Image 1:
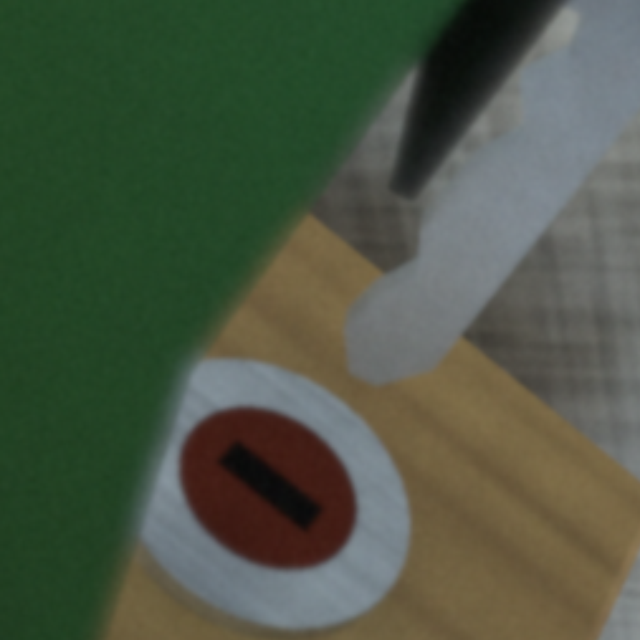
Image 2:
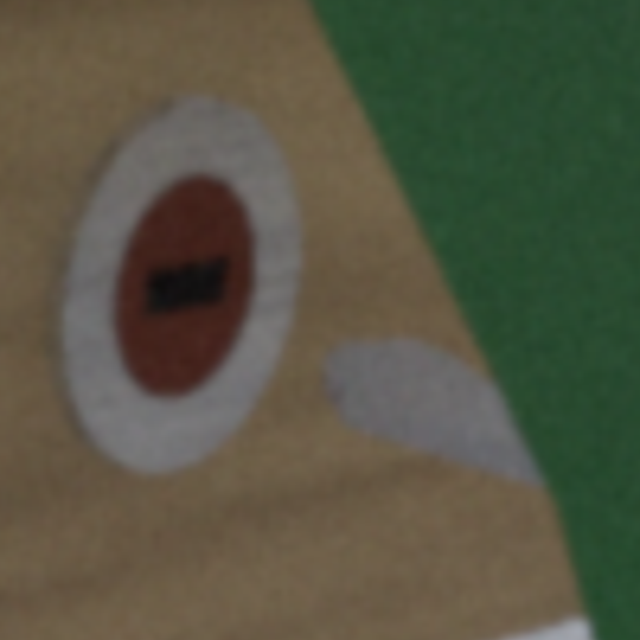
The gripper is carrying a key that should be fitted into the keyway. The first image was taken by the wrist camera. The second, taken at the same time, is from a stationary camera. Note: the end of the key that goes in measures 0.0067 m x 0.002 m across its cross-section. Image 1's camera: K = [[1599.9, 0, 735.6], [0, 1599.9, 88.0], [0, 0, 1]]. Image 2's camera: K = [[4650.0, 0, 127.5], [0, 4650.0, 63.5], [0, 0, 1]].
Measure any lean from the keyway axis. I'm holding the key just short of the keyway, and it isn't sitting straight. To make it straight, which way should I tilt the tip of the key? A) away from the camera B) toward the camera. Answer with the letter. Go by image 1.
A
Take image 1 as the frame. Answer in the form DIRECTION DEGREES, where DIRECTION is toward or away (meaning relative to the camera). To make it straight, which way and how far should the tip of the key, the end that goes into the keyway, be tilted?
away 3.3
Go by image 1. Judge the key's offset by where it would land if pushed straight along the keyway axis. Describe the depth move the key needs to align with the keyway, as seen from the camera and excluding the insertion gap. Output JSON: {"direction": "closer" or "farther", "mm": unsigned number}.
{"direction": "closer", "mm": 2.5}
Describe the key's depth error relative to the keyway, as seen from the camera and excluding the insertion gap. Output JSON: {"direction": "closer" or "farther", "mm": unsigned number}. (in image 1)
{"direction": "farther", "mm": 2.5}
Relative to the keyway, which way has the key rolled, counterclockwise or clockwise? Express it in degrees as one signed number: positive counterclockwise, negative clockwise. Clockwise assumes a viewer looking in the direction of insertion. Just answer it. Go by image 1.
20.7
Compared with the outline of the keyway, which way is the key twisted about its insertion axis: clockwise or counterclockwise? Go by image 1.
It's twisted counterclockwise.
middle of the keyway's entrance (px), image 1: (270, 485)
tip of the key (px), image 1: (364, 369)
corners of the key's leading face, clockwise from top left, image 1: (352, 353), (380, 365), (376, 385), (349, 373)
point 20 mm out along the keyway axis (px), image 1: (426, 293)
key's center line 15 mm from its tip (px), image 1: (488, 208)
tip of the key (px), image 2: (334, 367)
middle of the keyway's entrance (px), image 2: (185, 286)
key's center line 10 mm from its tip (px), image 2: (489, 414)
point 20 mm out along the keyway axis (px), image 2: (486, 356)
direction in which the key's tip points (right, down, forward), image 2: [-0.78, -0.21, 0.59]
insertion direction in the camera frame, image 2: [-0.77, -0.15, 0.62]
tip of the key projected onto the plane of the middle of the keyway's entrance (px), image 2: (183, 331)
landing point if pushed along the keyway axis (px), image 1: (288, 463)
